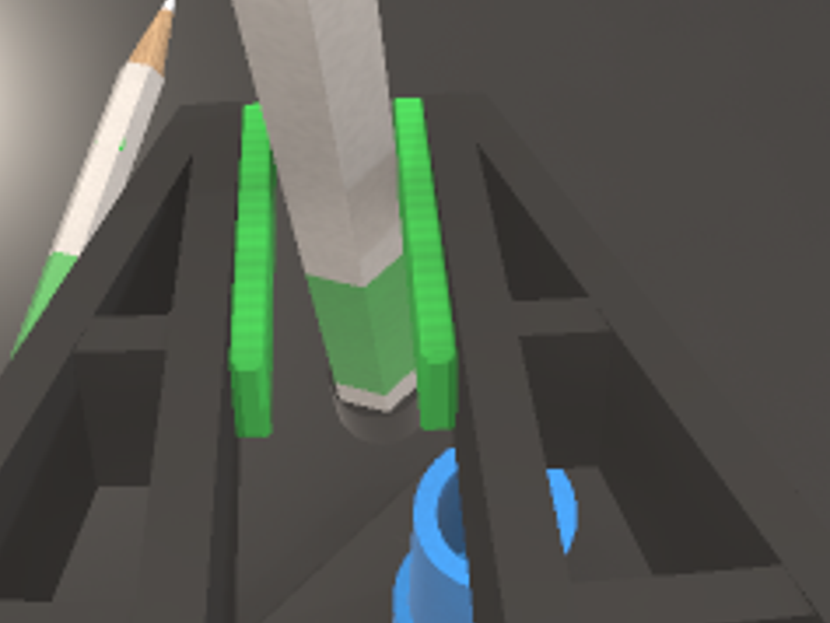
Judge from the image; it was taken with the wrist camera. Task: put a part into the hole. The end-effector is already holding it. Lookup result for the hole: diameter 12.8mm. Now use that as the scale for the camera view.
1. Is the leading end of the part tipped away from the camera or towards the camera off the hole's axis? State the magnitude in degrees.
Away, 2 deg
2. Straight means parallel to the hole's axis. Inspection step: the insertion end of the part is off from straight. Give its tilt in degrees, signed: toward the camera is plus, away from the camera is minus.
-2°
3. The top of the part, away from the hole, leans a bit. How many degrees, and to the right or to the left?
4° to the left
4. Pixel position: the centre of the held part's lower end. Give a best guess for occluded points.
[383, 403]
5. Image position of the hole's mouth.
[495, 512]
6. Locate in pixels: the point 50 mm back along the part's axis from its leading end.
[329, 130]
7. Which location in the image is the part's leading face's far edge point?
[387, 370]
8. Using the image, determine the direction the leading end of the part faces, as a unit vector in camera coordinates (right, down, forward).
[0.08, 0.52, 0.85]
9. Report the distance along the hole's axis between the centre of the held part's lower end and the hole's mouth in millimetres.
30 mm
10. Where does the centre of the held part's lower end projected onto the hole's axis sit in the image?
[516, 417]
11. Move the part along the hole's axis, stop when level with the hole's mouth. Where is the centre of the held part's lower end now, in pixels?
[384, 500]
